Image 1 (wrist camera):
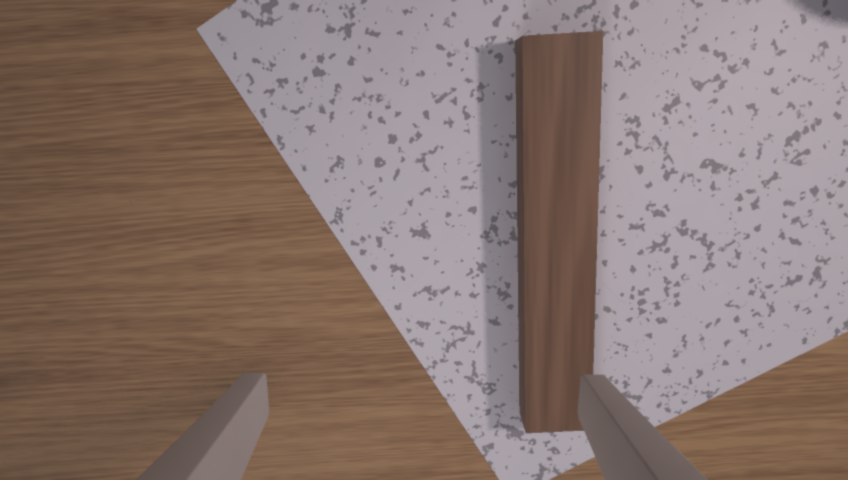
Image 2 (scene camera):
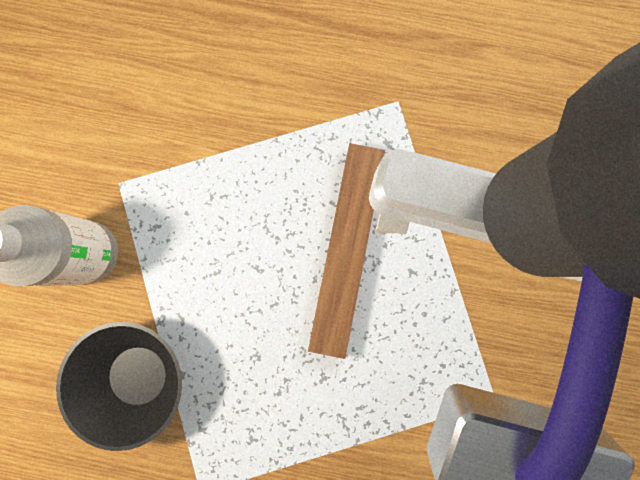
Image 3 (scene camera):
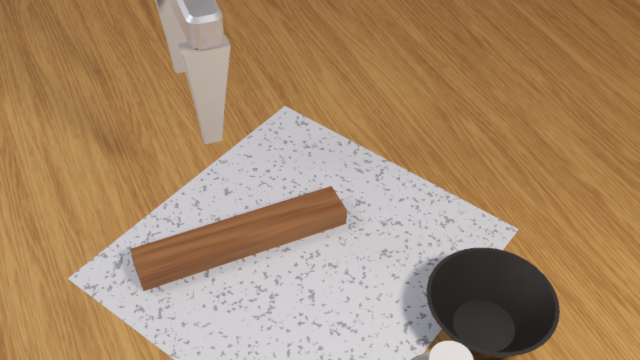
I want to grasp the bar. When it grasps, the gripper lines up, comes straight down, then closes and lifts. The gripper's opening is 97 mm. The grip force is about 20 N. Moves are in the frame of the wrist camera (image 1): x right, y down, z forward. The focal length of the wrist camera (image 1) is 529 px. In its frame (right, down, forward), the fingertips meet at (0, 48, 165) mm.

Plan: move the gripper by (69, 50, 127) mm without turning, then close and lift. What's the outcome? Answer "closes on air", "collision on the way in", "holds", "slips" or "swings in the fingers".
holds
